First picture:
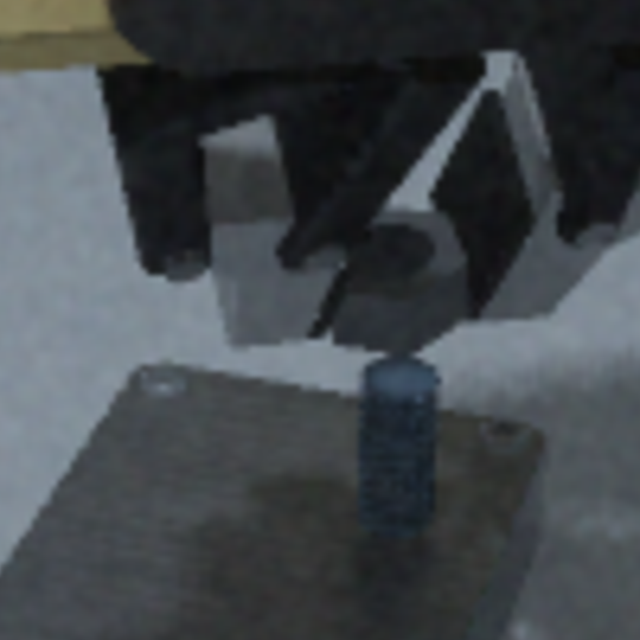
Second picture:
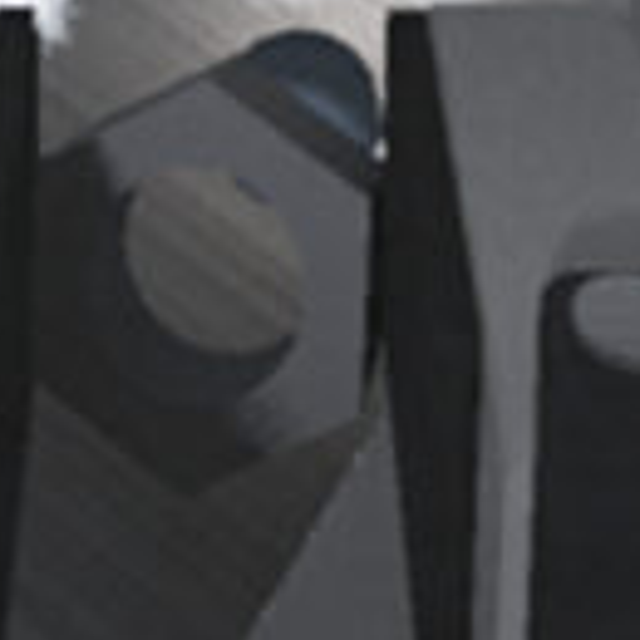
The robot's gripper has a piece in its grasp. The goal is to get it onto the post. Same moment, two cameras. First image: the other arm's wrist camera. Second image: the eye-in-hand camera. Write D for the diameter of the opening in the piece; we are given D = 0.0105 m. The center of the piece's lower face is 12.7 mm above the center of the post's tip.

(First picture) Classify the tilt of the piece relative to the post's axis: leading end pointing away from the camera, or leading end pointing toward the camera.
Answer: Away
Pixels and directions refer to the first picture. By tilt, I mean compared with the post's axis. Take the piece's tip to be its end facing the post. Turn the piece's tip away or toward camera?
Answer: toward
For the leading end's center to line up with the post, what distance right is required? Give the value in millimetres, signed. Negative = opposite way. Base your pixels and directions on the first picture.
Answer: 1
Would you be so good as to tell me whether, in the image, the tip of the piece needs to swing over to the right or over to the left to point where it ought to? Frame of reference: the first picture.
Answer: It needs to swing 3.8° over to the left.
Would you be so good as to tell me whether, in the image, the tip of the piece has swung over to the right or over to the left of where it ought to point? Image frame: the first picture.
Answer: It has swung 3.8° over to the right.
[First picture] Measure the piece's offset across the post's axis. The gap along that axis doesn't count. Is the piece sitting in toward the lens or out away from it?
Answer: in
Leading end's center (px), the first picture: [392, 309]
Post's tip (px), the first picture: [400, 374]
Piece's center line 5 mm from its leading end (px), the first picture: [390, 275]
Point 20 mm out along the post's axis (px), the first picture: [405, 228]
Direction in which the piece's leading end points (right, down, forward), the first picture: [0.09, 0.70, 0.71]
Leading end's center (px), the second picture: [226, 241]
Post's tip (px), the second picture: [296, 121]
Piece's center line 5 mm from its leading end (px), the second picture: [208, 266]
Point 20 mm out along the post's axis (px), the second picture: [284, 141]
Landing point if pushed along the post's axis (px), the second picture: [240, 218]
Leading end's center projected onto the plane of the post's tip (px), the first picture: [388, 401]
